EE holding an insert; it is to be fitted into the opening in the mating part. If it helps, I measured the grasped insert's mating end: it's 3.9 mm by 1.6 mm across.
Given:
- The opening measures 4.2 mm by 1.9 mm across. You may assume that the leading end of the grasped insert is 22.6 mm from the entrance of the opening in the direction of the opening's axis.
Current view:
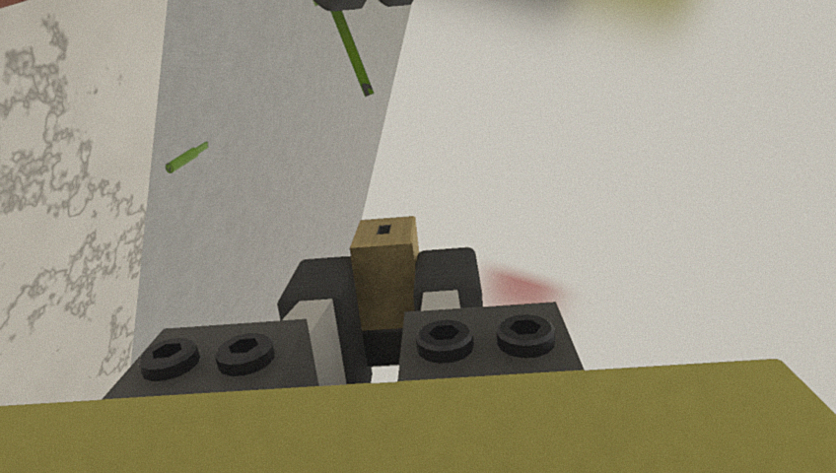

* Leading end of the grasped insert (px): (368, 93)
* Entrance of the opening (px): (384, 229)
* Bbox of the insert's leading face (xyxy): [363, 90, 374, 97]
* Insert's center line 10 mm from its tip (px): (344, 32)
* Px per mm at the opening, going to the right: 5.8
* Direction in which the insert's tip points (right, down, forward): [0.34, 0.85, 0.41]
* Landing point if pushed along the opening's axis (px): (384, 223)
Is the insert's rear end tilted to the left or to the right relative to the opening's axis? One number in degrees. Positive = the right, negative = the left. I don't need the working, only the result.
-14.8
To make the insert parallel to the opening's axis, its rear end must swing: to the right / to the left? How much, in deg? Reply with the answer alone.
14.8° right
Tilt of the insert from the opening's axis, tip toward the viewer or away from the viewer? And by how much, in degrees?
2.5° away
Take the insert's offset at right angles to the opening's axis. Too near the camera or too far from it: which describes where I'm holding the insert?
Too far from it.
